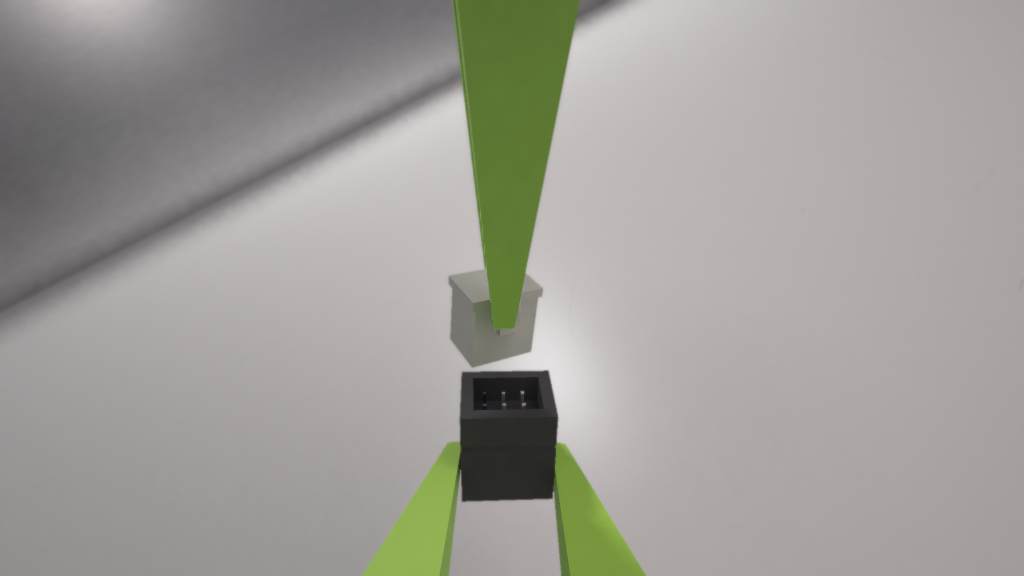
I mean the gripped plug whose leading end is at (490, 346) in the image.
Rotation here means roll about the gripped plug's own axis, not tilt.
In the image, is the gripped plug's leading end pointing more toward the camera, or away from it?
away
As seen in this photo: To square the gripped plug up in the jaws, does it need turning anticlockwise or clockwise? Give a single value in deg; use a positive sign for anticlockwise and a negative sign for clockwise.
-23
